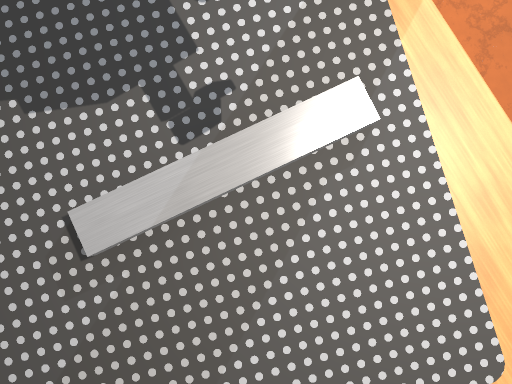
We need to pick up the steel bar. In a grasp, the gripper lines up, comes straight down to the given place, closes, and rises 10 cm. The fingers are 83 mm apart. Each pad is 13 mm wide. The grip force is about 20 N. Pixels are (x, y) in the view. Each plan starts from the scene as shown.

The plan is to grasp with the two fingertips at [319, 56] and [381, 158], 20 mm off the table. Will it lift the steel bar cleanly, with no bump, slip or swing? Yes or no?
No

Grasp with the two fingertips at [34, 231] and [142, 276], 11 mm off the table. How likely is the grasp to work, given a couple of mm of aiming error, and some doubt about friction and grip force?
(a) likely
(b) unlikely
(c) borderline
b

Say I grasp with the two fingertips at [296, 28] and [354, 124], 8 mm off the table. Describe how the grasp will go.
A finger hits the steel bar on the way in.

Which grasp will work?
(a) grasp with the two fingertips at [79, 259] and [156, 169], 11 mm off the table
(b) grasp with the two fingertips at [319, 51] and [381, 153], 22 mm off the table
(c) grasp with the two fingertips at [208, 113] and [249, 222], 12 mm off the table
(c)
